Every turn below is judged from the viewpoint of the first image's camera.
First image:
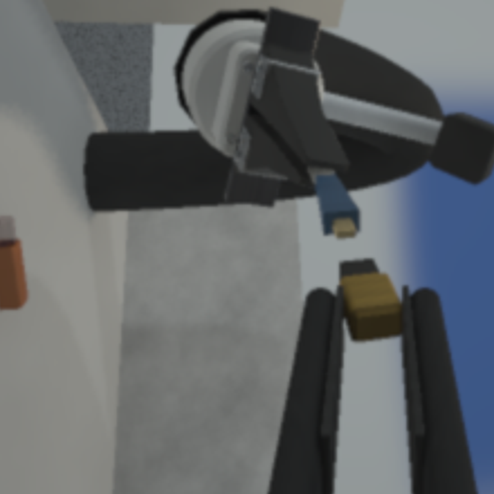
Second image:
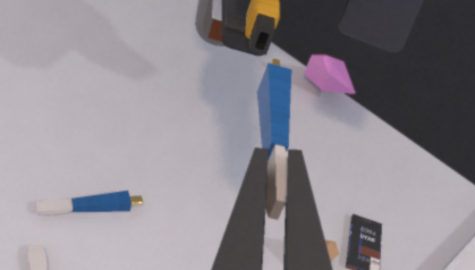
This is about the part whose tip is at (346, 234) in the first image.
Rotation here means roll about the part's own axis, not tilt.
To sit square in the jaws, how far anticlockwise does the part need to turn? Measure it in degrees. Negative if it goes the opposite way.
-16.9

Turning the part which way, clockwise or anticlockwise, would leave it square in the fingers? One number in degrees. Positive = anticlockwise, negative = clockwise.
-16.9
